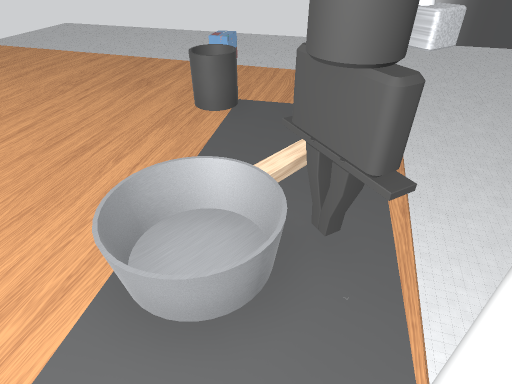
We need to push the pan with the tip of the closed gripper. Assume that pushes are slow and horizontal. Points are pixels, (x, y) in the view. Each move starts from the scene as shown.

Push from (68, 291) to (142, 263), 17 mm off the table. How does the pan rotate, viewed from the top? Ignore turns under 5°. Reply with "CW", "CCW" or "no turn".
no turn

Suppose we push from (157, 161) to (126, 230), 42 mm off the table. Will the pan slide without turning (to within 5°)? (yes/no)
no

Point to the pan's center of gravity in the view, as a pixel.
(204, 234)

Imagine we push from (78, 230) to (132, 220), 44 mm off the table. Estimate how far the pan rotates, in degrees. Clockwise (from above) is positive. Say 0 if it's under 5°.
0

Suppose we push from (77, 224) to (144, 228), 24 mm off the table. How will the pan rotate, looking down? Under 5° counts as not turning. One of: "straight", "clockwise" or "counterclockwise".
straight

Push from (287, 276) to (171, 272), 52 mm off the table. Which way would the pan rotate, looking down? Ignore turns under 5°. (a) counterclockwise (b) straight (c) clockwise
c

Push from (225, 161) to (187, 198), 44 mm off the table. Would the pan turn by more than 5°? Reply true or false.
true

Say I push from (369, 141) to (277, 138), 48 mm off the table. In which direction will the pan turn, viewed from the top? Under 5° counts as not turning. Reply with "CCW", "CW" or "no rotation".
CCW
